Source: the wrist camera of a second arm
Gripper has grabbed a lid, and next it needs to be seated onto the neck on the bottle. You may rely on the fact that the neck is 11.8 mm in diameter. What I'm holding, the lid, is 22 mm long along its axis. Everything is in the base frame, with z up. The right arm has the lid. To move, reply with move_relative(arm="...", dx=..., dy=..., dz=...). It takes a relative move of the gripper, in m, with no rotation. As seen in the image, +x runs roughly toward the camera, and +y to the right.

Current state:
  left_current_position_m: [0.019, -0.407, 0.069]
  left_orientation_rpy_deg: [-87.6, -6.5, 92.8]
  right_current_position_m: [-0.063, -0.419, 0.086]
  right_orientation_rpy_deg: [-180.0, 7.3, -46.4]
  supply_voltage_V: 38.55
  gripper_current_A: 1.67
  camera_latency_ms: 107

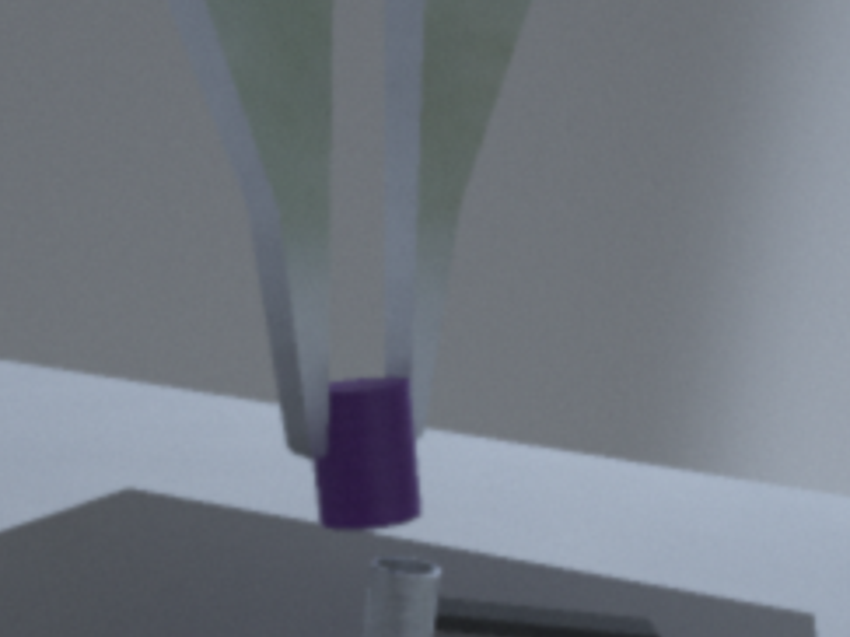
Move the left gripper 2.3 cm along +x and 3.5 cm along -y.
move_relative(arm="left", dx=0.023, dy=-0.035, dz=0.000)
